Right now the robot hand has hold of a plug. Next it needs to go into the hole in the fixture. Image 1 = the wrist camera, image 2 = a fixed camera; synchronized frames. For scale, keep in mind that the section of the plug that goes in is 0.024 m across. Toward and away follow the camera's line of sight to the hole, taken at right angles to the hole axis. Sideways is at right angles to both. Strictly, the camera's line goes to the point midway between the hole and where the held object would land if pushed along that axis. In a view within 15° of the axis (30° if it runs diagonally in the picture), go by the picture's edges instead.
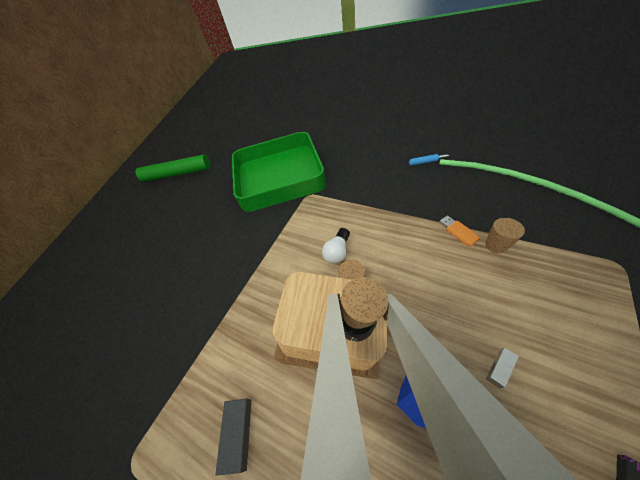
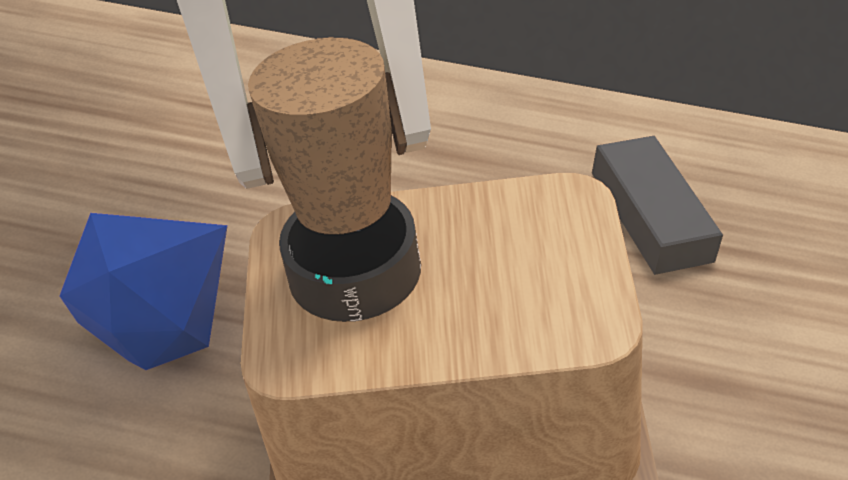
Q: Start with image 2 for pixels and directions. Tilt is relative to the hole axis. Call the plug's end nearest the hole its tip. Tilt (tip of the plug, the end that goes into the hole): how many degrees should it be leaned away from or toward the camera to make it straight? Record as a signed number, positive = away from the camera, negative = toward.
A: 4°
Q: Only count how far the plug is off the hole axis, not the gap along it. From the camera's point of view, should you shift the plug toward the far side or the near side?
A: The near side
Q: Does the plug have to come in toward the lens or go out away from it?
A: in
